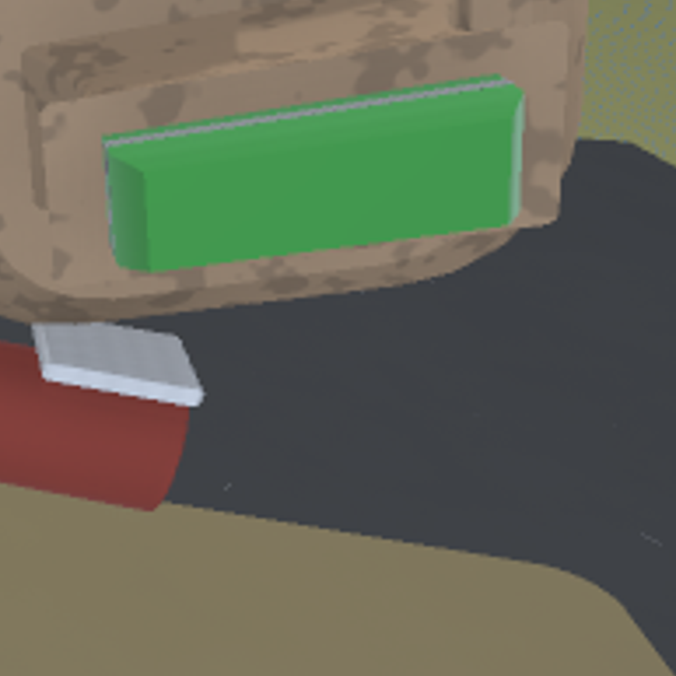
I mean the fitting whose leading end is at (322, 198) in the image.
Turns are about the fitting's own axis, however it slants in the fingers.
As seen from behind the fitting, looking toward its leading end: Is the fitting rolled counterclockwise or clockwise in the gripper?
Clockwise
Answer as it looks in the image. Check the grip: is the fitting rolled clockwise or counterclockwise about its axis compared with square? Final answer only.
Counterclockwise
